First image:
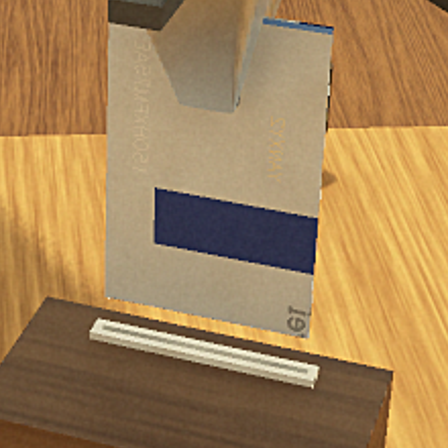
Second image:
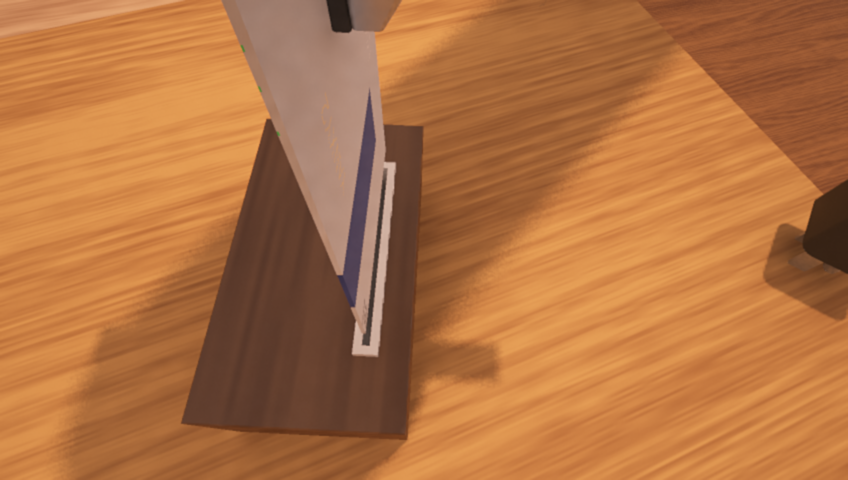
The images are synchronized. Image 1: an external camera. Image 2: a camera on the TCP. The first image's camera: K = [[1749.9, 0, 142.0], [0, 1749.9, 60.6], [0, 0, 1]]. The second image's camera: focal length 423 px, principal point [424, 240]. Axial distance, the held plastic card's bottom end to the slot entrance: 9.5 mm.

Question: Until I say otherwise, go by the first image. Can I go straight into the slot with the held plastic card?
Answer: Yes. It's lined up and straight, so push it straight in.
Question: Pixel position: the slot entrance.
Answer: [203, 348]
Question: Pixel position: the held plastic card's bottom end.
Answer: [205, 317]
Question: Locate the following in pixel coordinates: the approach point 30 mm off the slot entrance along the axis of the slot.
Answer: [208, 249]
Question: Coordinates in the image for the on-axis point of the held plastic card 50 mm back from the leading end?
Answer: [213, 145]
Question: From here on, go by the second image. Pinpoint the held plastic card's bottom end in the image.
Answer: [374, 231]
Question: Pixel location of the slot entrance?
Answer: [376, 247]
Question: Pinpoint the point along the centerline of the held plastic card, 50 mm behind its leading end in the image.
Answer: [348, 79]
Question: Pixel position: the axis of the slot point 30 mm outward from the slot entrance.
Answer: [365, 187]
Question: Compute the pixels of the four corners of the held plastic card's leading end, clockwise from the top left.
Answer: [382, 153], [385, 153], [366, 327], [362, 327]
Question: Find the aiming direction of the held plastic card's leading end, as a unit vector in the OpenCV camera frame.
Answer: [-0.02, 0.46, 0.89]
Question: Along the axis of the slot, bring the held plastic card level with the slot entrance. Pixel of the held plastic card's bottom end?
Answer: [377, 247]
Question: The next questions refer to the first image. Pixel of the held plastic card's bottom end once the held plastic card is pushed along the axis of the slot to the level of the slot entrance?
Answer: [203, 348]
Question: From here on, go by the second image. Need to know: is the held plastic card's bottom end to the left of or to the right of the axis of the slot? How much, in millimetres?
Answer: Right, 0.4 mm
